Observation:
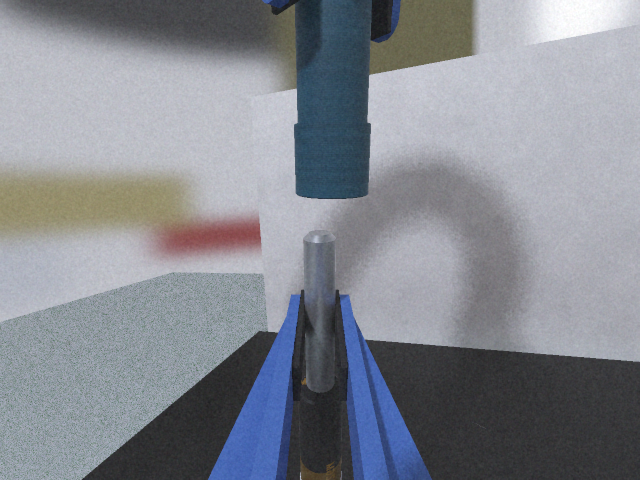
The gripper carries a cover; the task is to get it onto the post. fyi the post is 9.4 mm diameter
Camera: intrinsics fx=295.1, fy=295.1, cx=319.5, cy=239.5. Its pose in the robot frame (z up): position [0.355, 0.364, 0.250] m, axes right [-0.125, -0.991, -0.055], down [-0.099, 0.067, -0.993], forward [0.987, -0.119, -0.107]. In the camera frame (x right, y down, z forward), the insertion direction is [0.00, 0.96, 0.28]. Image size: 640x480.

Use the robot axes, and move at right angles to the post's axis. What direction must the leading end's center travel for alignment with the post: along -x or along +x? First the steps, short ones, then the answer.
Move right ≈ -3.5 mm, along [-0.14, -0.99, -0.05]
Move to the far side ≈ -2.3 mm, along [0.97, -0.15, 0.17]
x: -3.5 × -0.14 + -2.3 × 0.97 = -1.7 mm
Answer: -x
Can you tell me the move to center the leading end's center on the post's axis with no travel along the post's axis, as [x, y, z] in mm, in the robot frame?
[-1.7, 3.8, -0.2]
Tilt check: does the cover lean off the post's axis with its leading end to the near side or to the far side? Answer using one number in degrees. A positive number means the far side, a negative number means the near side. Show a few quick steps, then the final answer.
Leading end at [331, 194]
30 mm back along its center line: [332, 74]
If it were straight, that would be at [332, 74]
The difference has a component of 0.0 px to the far side
At about 1.03 px/mm, that's 0.0 / 1.03 = 0.0 mm
Its back end leans asin(0.0 / 30) = 0° that way
Answer: 0
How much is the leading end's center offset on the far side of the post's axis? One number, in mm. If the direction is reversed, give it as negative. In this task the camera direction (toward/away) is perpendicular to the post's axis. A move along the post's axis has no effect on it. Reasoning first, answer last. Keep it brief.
Leading end at [331, 194], post at [319, 232]
Gap along the axis ≈ 10.6 mm
Pushed straight on, it lands at [331, 230]
Its miss has a component of 2.0 px to the far side
Scale that way ≈ 0.88 px/mm
Offset = 2.0 / 0.88 = 2.3 mm
Answer: 2.3
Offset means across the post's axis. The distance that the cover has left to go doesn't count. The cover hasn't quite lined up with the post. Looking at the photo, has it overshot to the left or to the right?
It has overshot to the right.
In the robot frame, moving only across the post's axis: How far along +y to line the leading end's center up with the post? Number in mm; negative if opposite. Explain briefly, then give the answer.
Move right ≈ -3.5 mm, along [-0.14, -0.99, -0.05]
Move to the far side ≈ -2.3 mm, along [0.97, -0.15, 0.17]
y: -3.5 × -0.99 + -2.3 × -0.15 = 3.8 mm
Answer: 3.8
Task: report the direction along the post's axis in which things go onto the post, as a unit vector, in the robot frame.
[0.18, 0.03, -0.98]
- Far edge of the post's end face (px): [319, 229]
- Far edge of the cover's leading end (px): [331, 189]
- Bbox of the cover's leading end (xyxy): [296, 189, 367, 199]
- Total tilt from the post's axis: 0°
